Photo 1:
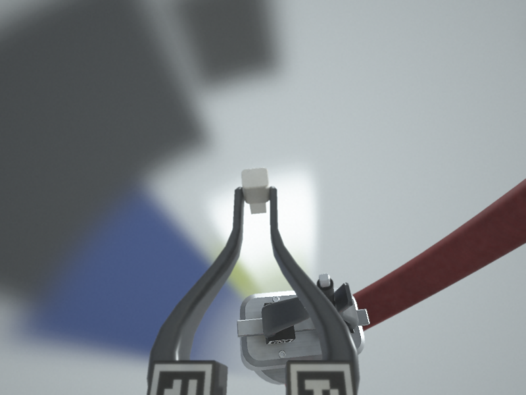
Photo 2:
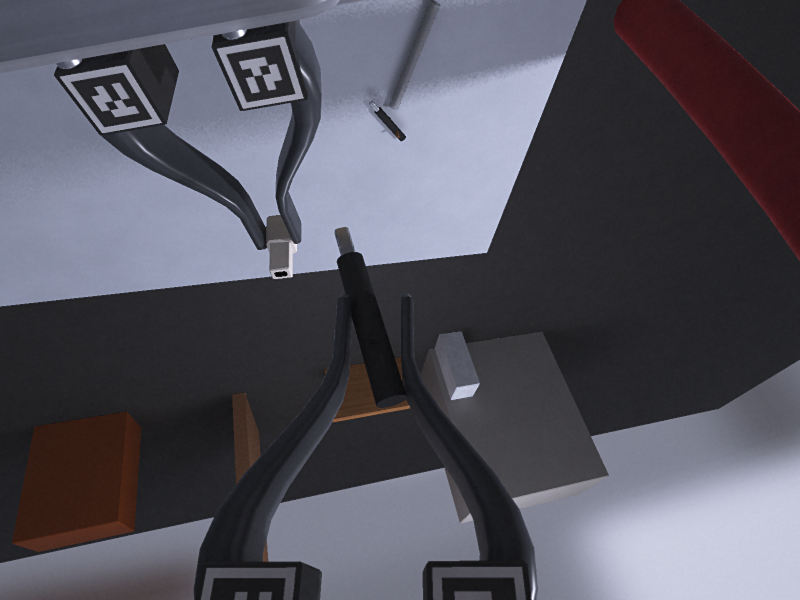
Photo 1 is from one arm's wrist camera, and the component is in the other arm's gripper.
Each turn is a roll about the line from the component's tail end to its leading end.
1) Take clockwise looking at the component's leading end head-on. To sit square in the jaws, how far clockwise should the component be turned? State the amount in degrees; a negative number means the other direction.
0

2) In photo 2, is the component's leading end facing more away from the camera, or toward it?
Away
